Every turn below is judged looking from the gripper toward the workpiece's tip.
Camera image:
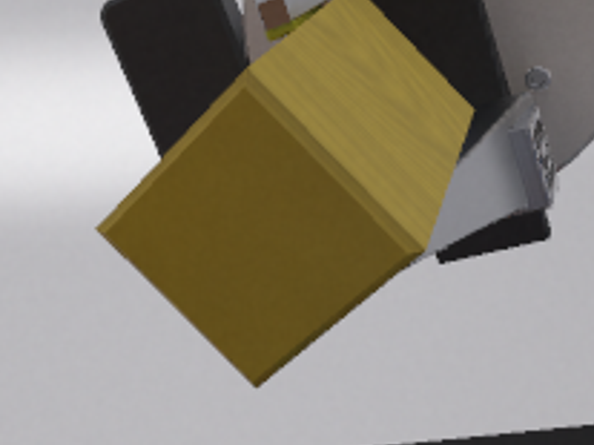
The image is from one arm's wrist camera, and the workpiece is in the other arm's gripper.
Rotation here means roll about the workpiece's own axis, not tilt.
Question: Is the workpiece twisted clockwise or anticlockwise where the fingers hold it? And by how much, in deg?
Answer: Clockwise, 25°
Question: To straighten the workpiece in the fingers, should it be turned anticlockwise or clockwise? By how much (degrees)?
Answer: Anticlockwise, 25°
